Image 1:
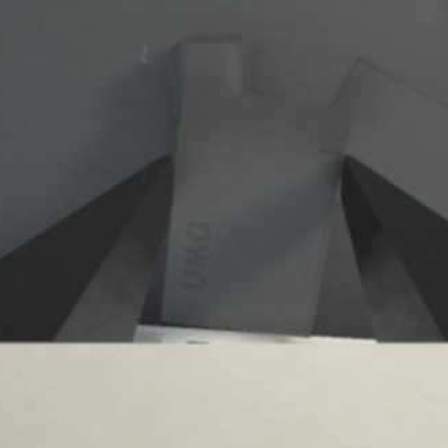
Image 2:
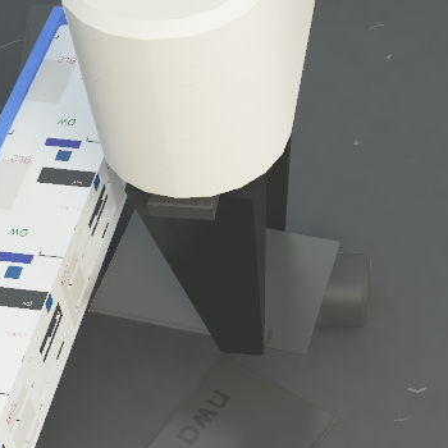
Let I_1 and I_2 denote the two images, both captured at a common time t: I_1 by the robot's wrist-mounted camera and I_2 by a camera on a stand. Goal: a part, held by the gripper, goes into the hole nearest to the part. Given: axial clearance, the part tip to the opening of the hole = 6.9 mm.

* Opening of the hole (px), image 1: (237, 345)
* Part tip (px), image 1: (235, 329)
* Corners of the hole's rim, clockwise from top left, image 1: (161, 338), (313, 348), (313, 352), (160, 343)
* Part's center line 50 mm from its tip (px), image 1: (253, 202)
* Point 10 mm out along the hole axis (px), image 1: (238, 322)
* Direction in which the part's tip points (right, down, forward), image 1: [-0.14, 0.94, 0.31]
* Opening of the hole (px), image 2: (96, 255)
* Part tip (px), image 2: (113, 256)
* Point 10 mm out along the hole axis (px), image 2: (120, 258)
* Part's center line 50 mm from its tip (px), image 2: (234, 279)
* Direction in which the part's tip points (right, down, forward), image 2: [-0.97, -0.17, 0.19]
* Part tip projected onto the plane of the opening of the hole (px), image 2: (96, 254)
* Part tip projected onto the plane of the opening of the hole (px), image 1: (235, 345)
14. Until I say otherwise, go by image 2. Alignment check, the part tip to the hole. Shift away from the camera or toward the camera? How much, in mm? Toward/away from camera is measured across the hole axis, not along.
Toward, 0.3 mm
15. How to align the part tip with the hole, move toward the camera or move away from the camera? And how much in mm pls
Toward, 0.3 mm
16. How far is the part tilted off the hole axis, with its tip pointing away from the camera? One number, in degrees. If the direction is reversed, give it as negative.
3
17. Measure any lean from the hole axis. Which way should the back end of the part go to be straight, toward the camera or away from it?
Away from the camera, by 3°.
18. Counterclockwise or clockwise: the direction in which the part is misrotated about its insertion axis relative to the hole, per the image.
counterclockwise
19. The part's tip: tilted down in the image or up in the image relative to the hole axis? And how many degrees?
Up, 4°
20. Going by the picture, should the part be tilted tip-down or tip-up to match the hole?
tip-down
